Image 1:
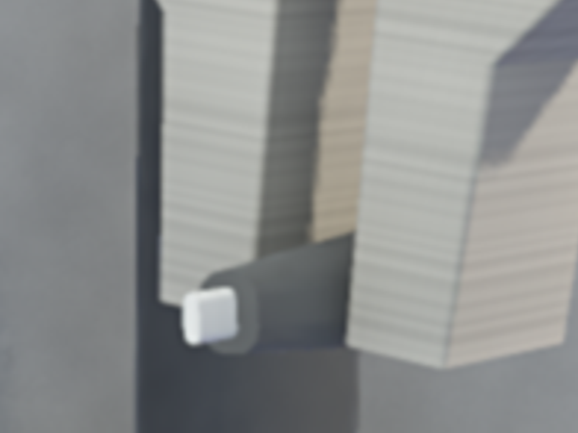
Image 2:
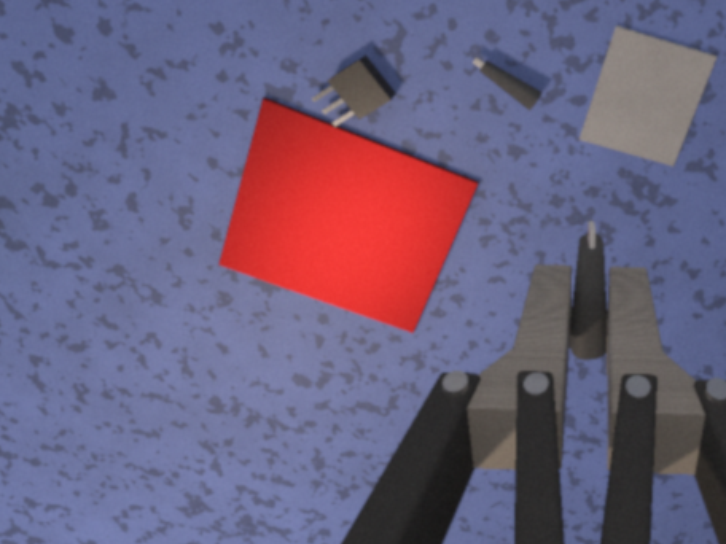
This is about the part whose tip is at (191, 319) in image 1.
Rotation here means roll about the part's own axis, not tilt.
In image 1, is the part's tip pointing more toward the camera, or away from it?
toward
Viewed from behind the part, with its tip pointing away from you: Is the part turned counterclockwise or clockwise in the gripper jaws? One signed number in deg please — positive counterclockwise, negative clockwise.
-9.7
